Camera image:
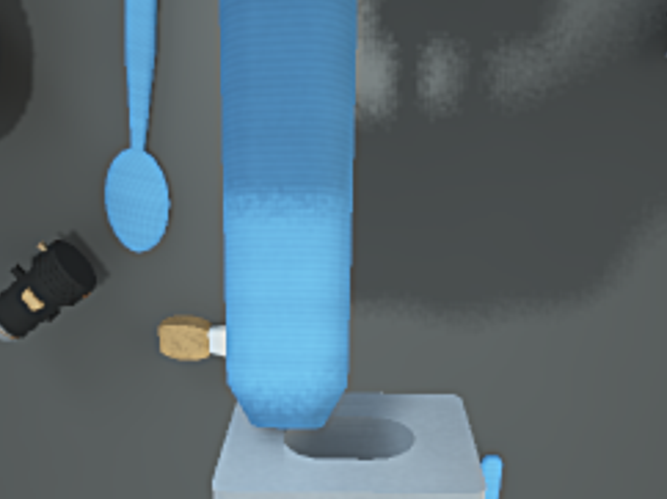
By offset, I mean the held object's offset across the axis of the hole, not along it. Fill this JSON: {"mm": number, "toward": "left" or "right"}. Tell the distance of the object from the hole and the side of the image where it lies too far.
{"mm": 5.9, "toward": "left"}
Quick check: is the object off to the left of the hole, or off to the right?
It's off to the left.
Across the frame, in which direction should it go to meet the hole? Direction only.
right
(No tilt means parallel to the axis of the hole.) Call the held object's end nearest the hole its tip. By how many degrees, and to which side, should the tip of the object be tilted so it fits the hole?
2° to the right
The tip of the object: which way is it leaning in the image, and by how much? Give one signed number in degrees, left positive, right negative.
2°
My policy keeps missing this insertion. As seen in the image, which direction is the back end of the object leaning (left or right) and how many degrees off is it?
Right, 2 degrees
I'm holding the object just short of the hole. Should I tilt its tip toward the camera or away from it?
Away from the camera.
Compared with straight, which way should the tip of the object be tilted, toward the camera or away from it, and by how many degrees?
Away from the camera, 21°
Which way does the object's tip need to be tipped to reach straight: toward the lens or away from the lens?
Away from the lens, by 21°.
